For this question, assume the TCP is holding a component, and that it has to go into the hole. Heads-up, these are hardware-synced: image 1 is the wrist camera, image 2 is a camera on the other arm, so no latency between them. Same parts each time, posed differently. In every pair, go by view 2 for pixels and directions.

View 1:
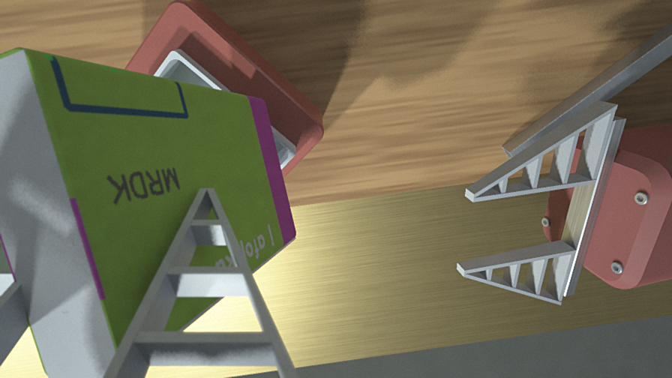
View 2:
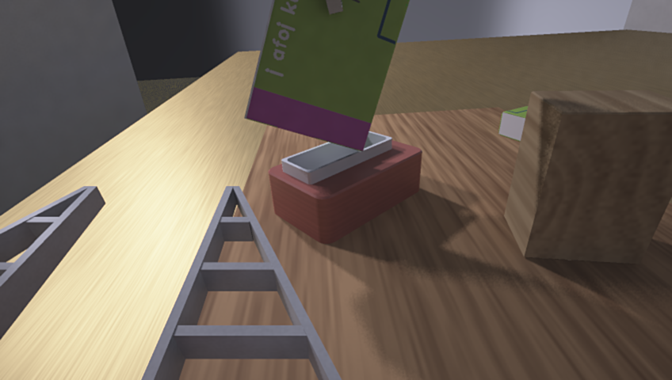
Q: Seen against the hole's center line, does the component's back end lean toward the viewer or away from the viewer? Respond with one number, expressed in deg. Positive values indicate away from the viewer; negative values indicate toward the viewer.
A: 16.5
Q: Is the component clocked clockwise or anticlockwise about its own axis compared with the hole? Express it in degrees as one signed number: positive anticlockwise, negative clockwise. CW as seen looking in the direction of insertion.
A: -31.3
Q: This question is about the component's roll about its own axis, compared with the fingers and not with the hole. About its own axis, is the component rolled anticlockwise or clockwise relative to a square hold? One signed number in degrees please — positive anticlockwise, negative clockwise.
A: 13.0
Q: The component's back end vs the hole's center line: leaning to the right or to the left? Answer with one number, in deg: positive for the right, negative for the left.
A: 20.0

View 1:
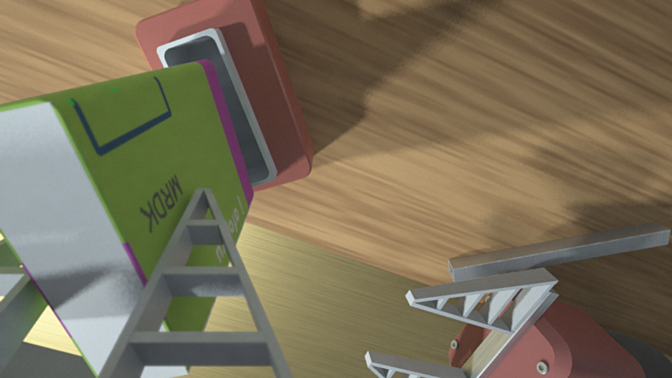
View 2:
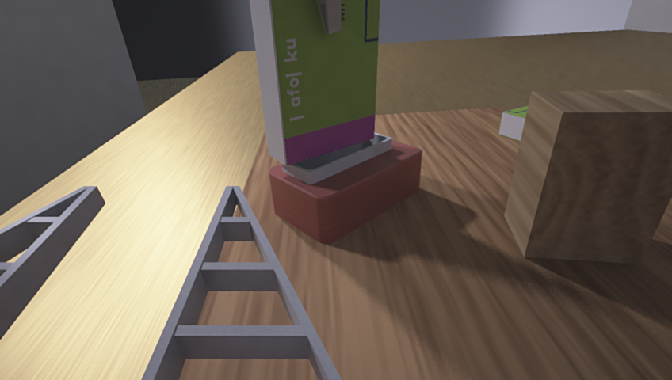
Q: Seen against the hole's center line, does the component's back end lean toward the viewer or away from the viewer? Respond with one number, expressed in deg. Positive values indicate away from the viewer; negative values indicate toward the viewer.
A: -2.1
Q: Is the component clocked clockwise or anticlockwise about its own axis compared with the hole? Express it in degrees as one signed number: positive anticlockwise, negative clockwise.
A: -6.4
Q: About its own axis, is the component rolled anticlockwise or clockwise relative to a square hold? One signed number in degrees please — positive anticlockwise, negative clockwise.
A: 10.8
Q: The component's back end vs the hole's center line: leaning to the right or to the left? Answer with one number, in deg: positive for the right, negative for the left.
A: 1.7

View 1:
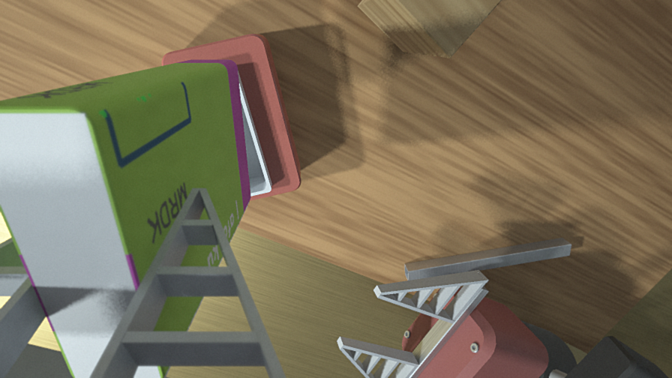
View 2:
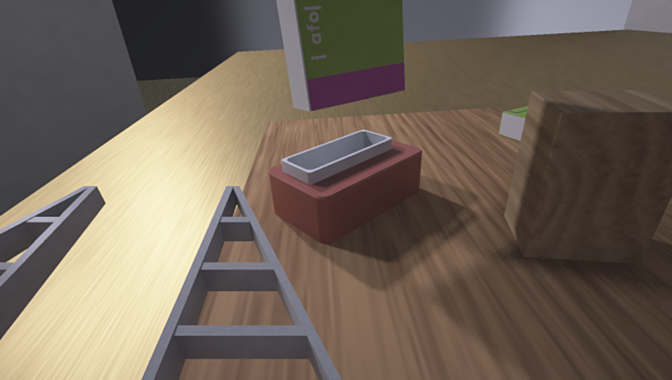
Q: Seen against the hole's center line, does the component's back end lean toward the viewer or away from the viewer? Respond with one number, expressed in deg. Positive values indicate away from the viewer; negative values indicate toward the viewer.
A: 4.5
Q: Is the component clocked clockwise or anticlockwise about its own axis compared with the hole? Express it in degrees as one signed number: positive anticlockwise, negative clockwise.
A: -11.5
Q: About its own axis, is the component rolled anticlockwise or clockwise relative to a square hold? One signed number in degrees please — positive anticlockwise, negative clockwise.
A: 0.0
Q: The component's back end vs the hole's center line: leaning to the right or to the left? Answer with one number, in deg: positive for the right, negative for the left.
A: -3.9

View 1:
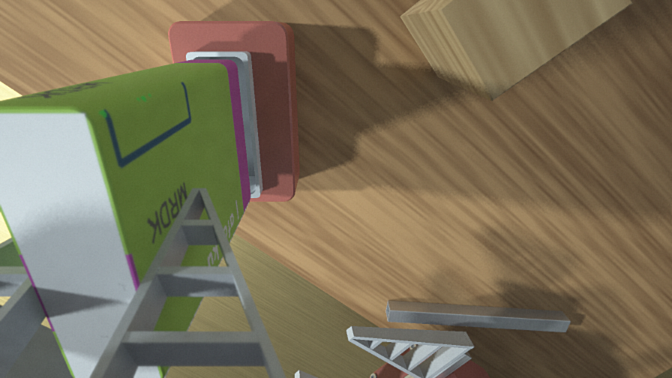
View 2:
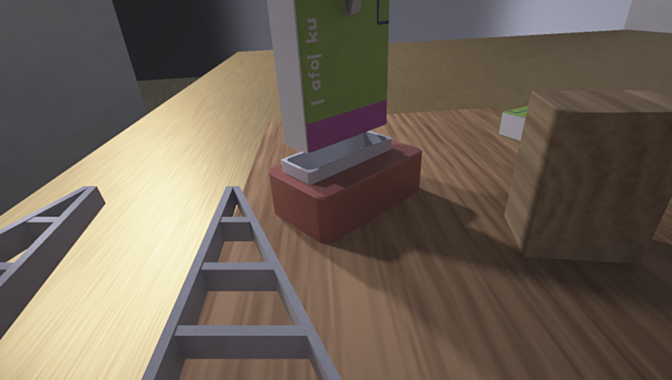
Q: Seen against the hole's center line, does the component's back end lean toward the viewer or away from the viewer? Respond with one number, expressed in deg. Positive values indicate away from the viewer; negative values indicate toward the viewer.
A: 0.0
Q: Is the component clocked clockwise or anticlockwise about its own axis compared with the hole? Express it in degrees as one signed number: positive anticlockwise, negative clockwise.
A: 0.0
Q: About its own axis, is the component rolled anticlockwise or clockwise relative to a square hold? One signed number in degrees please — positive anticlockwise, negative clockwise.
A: 0.0
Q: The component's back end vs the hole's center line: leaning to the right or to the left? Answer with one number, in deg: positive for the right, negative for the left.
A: 0.0
